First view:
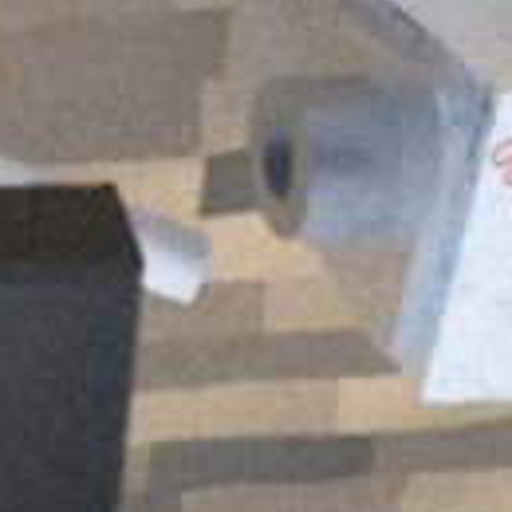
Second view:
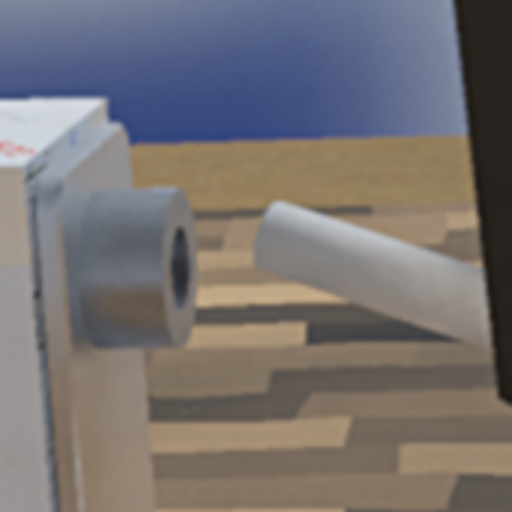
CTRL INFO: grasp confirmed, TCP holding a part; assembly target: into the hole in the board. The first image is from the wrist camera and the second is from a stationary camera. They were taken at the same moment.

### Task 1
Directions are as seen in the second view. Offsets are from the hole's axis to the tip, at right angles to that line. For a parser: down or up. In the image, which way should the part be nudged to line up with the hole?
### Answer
down
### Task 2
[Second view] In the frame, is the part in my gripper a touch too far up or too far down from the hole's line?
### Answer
up
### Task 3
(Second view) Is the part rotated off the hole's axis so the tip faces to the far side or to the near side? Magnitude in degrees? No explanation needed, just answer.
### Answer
12 deg to the far side
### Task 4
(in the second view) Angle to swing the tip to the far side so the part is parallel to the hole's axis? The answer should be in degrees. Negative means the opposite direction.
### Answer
-12
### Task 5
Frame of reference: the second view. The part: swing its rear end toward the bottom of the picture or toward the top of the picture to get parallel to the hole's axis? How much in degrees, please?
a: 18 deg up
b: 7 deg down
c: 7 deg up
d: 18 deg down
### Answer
a
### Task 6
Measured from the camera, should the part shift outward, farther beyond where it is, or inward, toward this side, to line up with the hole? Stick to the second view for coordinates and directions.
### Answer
Inward
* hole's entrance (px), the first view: (276, 156)
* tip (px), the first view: (196, 267)
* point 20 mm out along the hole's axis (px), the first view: (152, 158)
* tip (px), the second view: (269, 236)
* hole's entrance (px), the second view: (180, 268)
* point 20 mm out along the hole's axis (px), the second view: (303, 267)
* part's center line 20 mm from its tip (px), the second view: (375, 271)
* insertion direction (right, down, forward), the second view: [-0.99, 0.01, 0.14]
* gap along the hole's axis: 10.7 mm
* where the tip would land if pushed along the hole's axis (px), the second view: (207, 236)
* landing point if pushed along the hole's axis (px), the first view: (258, 266)
